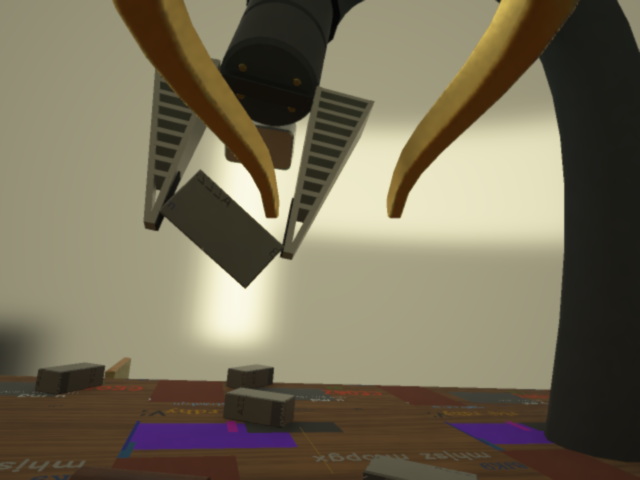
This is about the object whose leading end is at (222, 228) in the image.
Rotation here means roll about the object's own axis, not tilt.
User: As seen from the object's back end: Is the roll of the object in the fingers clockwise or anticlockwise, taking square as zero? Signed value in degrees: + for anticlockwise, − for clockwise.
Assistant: 30.3
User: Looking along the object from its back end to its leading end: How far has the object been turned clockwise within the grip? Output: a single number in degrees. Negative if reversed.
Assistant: -30.3
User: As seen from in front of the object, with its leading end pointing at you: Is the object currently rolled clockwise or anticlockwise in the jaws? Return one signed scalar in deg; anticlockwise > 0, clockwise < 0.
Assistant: -30.3
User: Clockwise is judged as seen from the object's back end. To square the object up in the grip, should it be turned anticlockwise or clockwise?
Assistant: Clockwise
